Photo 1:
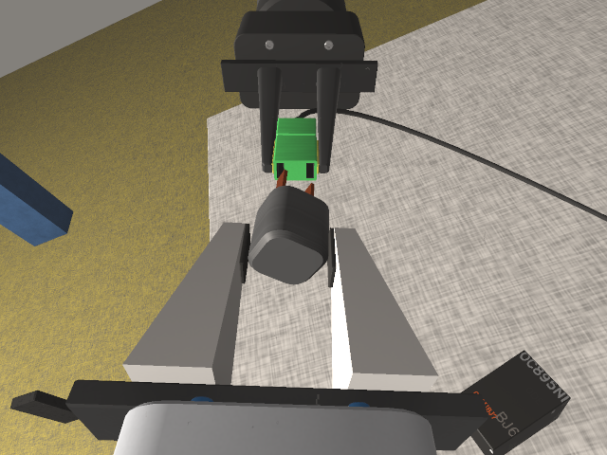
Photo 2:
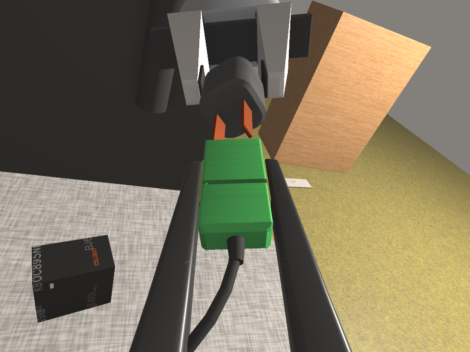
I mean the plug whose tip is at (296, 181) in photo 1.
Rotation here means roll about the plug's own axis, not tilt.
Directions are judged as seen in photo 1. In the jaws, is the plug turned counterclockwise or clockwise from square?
clockwise

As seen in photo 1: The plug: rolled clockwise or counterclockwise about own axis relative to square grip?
clockwise
